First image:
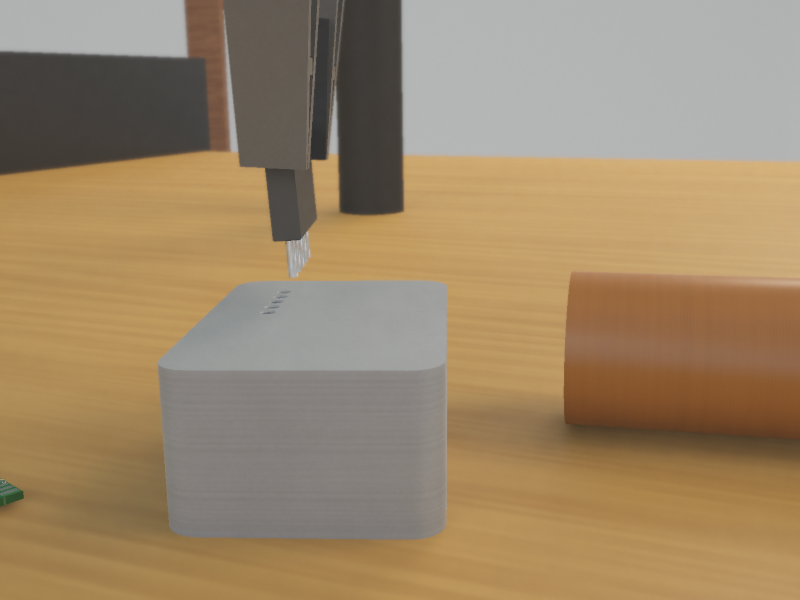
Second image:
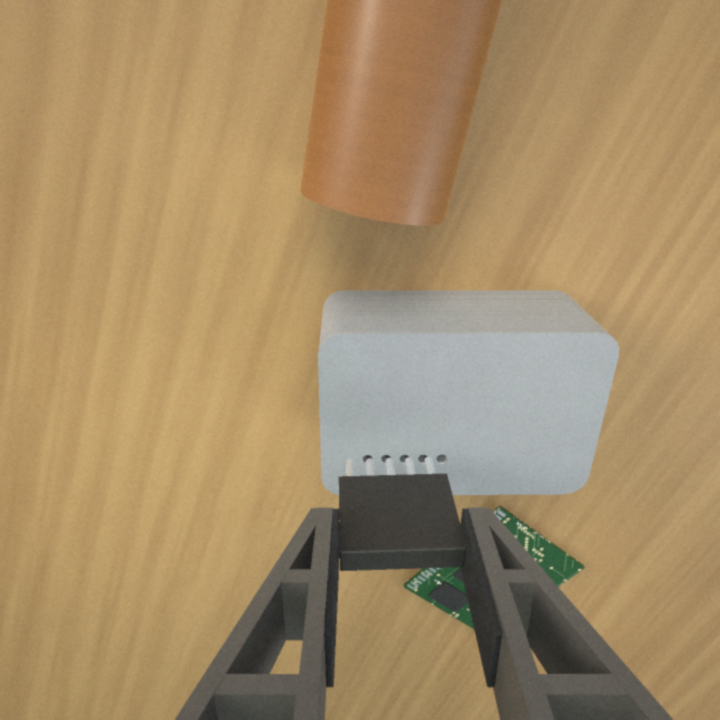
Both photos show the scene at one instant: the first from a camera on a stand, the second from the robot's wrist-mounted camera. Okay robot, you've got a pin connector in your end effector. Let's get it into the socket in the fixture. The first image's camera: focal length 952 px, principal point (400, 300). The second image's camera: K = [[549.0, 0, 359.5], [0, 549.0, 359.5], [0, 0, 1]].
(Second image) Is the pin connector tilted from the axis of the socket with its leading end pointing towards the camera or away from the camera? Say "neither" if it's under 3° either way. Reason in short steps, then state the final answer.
Leading end at (389, 460)
30 mm back along its center line: (402, 554)
If it were straight, that would be at (399, 548)
The difference has a component of 6.6 px away from the camera
At about 3.47 px/mm, that's 6.6 / 3.47 = 1.9 mm
Its back end leans asin(1.9 / 30) = 4° that way, so its leading end points towards the camera
Answer: Towards
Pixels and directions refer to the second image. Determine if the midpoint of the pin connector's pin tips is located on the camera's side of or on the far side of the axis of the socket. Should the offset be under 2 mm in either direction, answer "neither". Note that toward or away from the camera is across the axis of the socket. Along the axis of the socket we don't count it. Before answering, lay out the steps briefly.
The second image: leading end at (389, 460), socket at (404, 459)
The first image: leading end at (300, 266), socket at (276, 301)
Let g be the gap along the axis, d the offset away from the second image's camera, and s the offset to the right in the second image
s ≈ -4.0 mm
In the second image it looks -0.2 mm out along the axis: 0.61 g + 0.79 d + 0.02 s = -0.2
In the first image it looks 7.7 mm out along the axis: 0.98 g + 0.01 d - 0.22 s = 7.7
Solving: g = 7.0 mm, d = -5.6 mm
Answer: Camera's side
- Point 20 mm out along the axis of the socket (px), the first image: (272, 212)
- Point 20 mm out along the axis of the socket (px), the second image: (412, 510)
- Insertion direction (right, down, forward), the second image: [-0.02, -0.45, 0.89]
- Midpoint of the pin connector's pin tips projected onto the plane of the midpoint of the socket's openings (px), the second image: (387, 445)
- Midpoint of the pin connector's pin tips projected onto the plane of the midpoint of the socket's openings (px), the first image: (301, 296)
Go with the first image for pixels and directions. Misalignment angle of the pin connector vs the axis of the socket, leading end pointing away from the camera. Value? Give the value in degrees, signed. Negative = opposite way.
1
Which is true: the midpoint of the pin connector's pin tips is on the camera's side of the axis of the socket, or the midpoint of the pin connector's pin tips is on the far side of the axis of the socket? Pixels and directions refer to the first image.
Far side
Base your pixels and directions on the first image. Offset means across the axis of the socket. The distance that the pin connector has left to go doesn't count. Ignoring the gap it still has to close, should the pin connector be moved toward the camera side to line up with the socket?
Yes
